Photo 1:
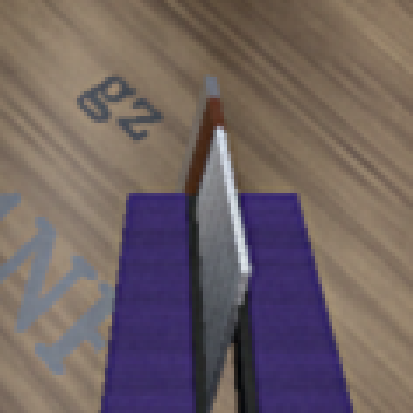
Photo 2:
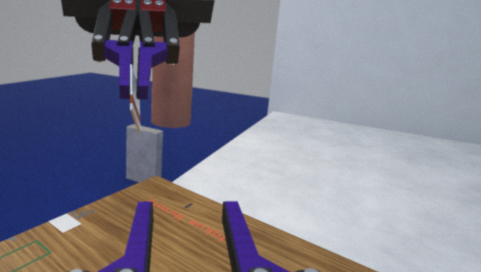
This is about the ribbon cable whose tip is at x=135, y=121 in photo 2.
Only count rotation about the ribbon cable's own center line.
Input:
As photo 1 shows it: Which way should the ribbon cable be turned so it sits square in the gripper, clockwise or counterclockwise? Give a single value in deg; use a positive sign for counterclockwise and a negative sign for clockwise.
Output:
13
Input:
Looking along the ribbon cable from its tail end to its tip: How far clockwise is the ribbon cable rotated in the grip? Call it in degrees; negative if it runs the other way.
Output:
13
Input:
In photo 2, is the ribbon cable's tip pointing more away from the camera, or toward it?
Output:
Toward
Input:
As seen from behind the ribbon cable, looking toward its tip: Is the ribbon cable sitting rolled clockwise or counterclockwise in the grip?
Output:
Clockwise
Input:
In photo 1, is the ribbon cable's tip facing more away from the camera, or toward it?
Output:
Away
